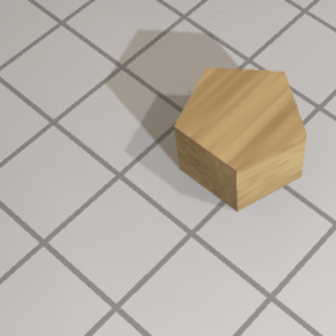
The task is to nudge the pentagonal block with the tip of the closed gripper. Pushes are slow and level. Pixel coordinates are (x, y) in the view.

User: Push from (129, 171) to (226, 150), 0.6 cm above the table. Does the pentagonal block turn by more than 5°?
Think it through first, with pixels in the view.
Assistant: In the view, it goes mostly right.
The center of mass is at (241, 135). Projected to the push's height, it's at (241, 147).
The push's line passes through the center of mass.
Pushing right, through the center of mass, slides it with almost no turn.
Answer: No
